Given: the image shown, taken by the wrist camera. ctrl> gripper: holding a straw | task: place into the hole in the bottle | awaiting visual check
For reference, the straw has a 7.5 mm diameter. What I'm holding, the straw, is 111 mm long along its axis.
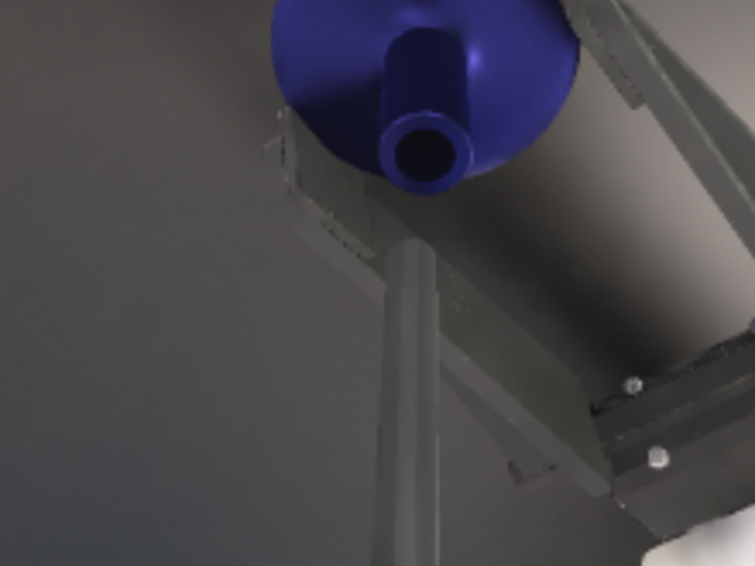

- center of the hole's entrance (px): (425, 155)
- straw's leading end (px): (411, 259)
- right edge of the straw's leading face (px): (436, 259)
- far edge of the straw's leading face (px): (411, 279)
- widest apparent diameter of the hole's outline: 62 px
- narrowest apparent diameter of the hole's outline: 53 px
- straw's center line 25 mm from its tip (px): (409, 364)
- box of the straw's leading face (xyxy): [386, 238, 436, 279]
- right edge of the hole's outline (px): (455, 156)
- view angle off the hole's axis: 29°
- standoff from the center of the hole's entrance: 0.7 mm
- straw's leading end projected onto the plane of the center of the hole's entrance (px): (411, 256)

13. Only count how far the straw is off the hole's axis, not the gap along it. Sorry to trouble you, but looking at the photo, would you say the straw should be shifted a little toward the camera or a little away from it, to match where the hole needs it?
toward

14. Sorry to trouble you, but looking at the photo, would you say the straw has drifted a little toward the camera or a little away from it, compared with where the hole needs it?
away

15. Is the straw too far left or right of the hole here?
left

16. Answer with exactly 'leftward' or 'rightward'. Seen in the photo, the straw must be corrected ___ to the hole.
rightward
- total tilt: 0°
